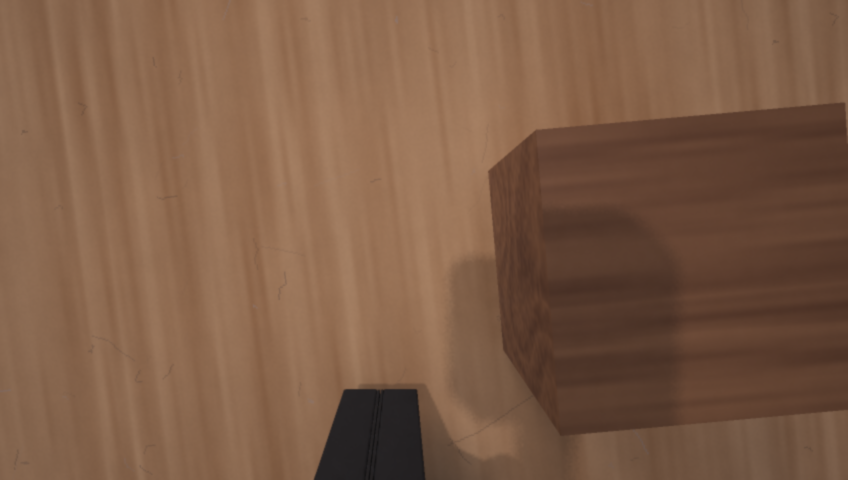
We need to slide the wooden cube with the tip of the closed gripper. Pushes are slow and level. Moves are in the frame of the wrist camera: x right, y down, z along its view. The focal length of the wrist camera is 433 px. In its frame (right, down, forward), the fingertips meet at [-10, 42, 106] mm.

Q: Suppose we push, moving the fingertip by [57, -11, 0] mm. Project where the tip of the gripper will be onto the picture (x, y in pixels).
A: [616, 363]

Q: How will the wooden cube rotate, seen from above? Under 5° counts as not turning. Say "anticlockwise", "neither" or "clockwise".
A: neither

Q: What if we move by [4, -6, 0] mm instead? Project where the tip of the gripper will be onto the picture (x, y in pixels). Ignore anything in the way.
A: [396, 384]

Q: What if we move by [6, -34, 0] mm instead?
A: [404, 269]

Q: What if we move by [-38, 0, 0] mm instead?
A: [227, 409]

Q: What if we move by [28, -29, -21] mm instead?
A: [511, 301]
